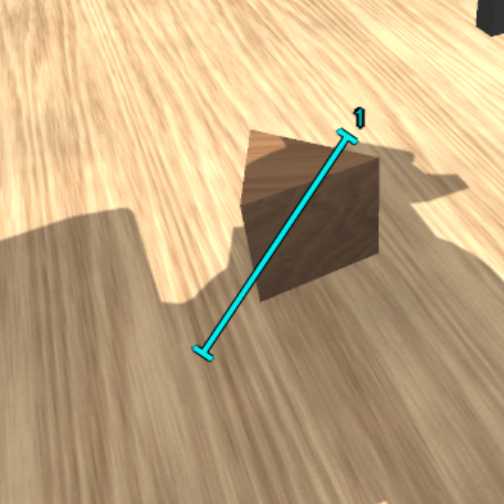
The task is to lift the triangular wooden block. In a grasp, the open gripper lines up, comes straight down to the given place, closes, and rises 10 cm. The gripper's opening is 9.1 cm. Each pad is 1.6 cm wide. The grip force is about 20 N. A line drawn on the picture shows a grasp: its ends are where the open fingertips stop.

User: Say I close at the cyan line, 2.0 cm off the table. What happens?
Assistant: It's held firmly, and lifts cleanly.
